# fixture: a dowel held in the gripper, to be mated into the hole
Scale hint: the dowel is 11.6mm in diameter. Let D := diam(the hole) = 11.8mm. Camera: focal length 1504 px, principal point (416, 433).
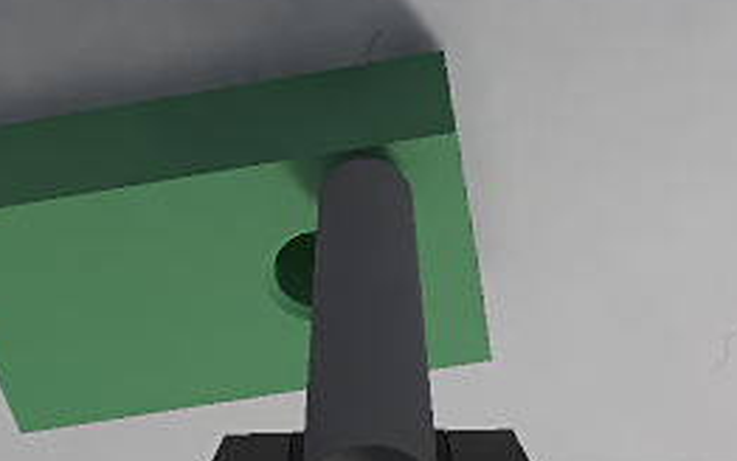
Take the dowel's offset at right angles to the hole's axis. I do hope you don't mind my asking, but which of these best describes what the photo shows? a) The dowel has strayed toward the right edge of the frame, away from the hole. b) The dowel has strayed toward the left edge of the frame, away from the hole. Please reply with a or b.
a

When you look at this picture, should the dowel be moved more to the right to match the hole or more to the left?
left

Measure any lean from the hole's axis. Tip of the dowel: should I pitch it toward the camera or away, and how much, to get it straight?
Toward, 11°

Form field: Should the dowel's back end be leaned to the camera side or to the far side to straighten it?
The back end should be leaned 11° to the far side.

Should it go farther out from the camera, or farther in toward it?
Farther out from the camera, 11.9 mm.

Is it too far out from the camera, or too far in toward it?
Too far in toward the camera, 11.9 mm.
